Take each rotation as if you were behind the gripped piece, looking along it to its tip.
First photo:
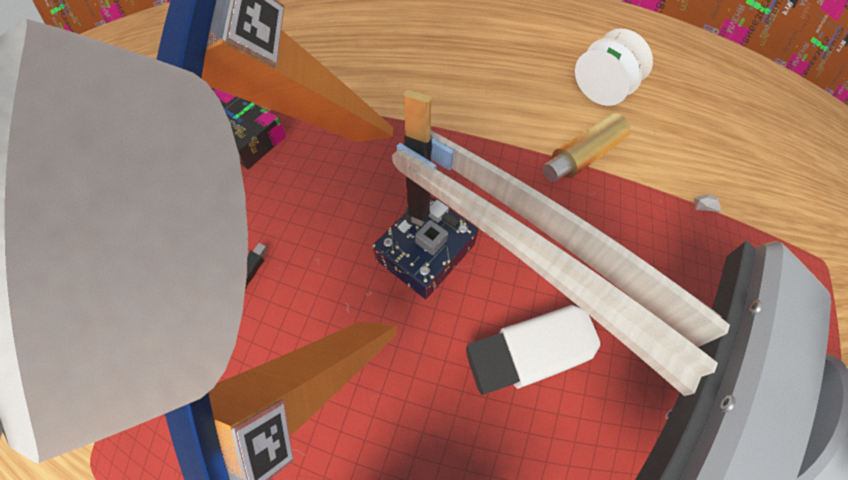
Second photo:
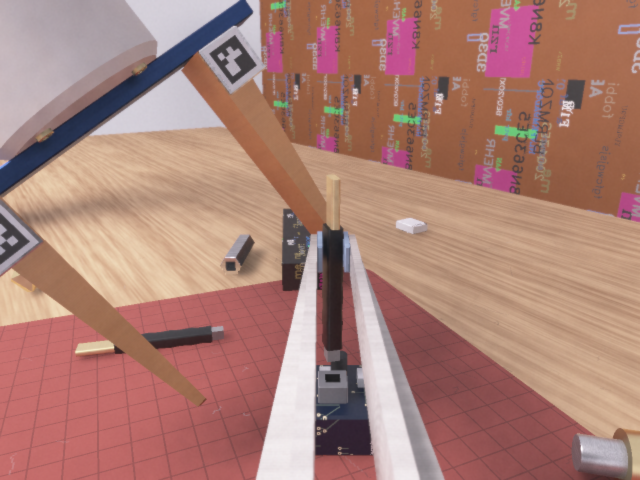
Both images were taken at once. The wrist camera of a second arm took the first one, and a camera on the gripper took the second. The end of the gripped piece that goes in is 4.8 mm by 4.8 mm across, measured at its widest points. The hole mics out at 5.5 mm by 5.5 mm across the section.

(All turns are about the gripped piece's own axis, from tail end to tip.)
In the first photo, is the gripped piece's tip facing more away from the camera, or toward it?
away
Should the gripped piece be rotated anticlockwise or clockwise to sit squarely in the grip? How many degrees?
clockwise, 14°
